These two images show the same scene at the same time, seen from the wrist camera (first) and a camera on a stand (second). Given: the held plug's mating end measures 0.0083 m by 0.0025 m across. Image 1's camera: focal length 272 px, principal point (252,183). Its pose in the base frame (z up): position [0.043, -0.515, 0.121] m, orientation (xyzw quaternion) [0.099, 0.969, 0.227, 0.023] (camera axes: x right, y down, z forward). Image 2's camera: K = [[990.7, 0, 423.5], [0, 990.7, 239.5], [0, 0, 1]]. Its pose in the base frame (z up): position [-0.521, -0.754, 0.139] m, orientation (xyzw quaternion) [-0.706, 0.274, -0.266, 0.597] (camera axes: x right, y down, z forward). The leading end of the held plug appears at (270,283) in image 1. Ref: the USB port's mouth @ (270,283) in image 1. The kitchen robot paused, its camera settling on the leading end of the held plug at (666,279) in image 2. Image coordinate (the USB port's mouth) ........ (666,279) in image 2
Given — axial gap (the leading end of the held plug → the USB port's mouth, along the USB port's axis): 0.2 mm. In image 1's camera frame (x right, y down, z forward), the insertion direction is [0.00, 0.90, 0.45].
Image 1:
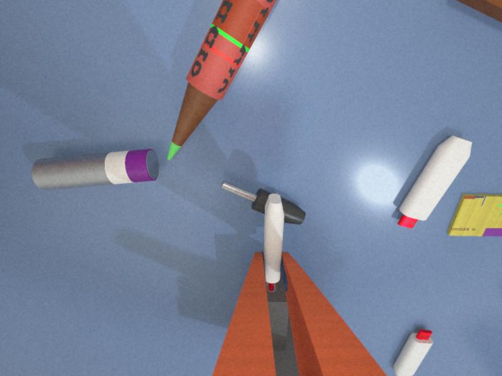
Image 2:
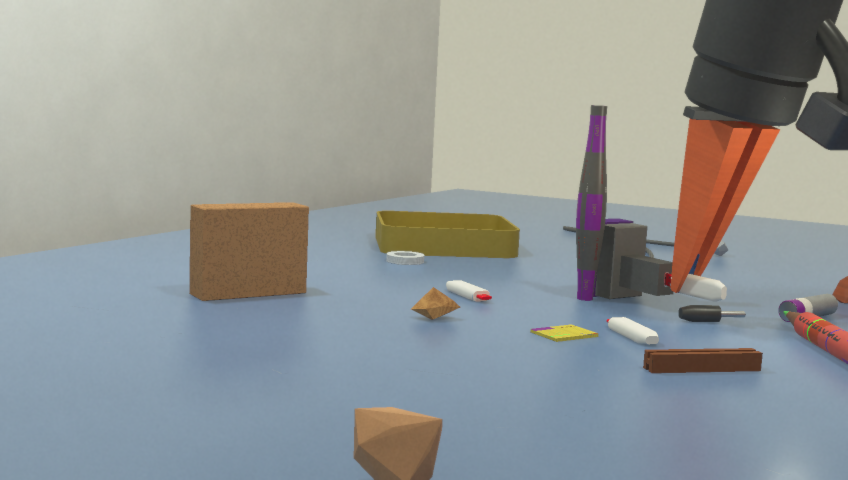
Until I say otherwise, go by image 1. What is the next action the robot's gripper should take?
It's lined up and straight, so push it straight in.
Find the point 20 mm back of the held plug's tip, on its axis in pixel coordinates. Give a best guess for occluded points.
(272,251)
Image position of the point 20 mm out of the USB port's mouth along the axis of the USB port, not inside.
(272,251)
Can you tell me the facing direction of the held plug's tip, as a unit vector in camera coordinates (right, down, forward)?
[0.00, 0.89, 0.45]
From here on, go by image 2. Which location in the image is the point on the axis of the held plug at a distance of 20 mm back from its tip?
(689,284)
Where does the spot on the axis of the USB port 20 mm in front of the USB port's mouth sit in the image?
(689,284)
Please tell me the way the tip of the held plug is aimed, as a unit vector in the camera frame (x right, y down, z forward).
[-0.54, -0.14, 0.83]
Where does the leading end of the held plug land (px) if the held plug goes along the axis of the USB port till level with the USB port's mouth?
(666,279)
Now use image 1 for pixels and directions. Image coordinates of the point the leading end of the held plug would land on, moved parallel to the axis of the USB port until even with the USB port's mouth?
(270,283)
